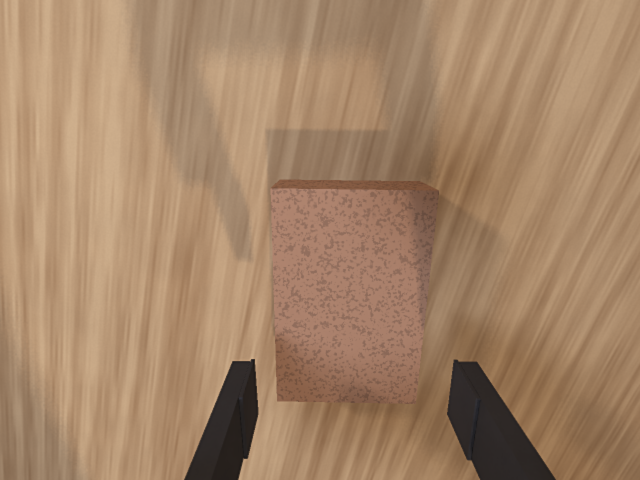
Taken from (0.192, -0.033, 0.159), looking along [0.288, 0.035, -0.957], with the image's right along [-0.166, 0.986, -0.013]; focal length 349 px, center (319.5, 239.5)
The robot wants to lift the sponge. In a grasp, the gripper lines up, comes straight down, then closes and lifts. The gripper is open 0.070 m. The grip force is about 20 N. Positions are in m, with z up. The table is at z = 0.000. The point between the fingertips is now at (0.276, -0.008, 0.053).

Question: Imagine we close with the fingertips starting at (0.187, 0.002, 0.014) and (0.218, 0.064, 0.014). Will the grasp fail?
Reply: Yes
